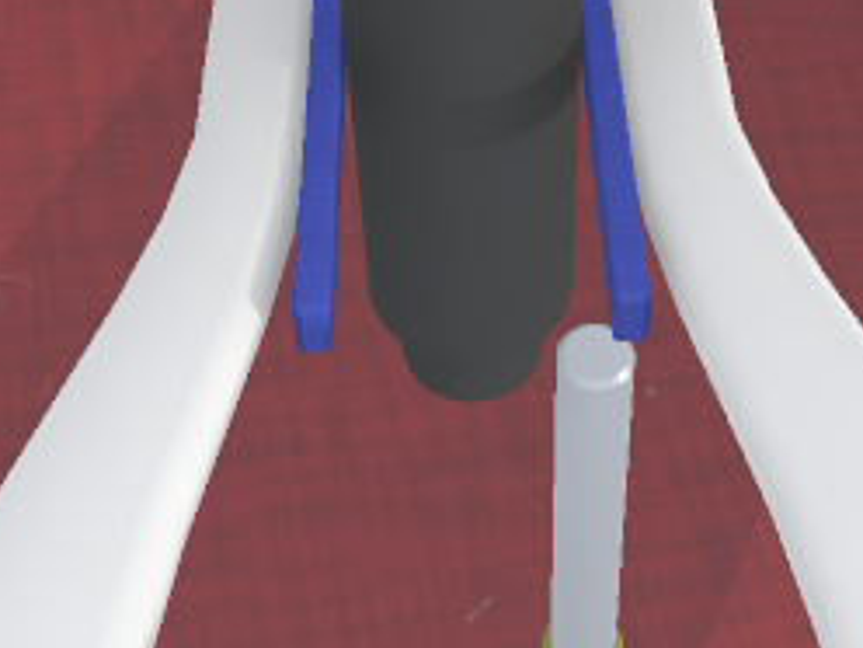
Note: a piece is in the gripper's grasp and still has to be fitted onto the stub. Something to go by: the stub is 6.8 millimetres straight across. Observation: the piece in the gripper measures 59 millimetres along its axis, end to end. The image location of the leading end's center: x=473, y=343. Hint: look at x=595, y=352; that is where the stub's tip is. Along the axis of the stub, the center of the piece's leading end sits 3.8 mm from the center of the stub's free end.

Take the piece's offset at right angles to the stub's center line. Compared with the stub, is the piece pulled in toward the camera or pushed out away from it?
Pulled in
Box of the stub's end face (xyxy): [563, 325, 628, 380]
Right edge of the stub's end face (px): x=628, y=353
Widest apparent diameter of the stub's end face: 65 px
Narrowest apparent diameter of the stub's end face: 55 px
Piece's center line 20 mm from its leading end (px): x=468, y=191
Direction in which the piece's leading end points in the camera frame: [0.02, 0.75, 0.66]
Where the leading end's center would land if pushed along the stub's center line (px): x=474, y=368
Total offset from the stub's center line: 11 mm
